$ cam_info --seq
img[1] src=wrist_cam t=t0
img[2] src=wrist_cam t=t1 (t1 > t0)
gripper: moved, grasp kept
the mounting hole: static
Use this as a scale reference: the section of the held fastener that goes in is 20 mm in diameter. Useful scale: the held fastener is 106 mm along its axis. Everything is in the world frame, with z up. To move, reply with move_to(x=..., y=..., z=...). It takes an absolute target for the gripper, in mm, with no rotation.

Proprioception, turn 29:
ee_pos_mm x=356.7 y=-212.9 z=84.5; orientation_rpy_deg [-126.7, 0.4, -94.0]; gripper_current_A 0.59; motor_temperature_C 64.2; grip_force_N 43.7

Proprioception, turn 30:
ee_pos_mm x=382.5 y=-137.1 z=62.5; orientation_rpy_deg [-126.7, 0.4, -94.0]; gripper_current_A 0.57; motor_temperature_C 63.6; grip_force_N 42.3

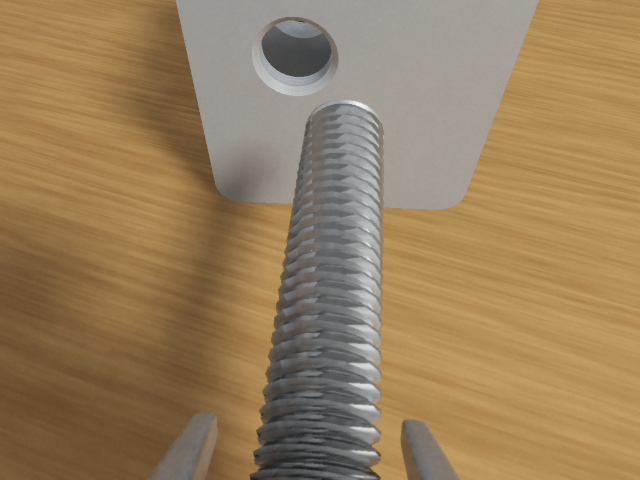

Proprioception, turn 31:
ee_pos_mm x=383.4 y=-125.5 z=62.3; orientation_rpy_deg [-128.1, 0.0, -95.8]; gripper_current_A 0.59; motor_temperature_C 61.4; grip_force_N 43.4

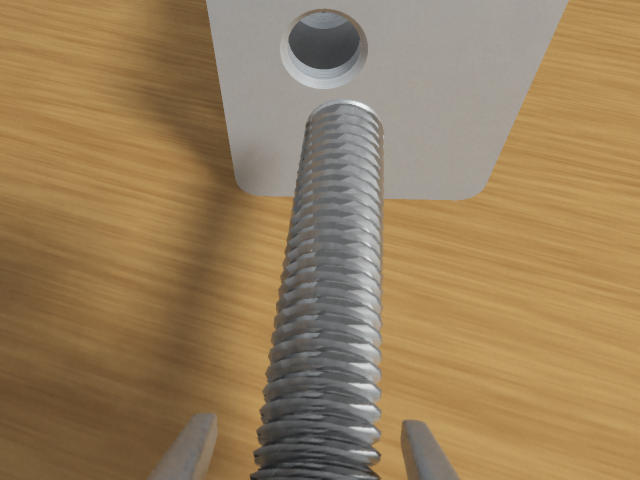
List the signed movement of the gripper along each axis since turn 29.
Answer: x=26.7 y=87.4 z=-22.2
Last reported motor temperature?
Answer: 61.4 C
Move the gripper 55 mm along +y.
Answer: move_to(x=383.4, y=-70.5, z=62.3)
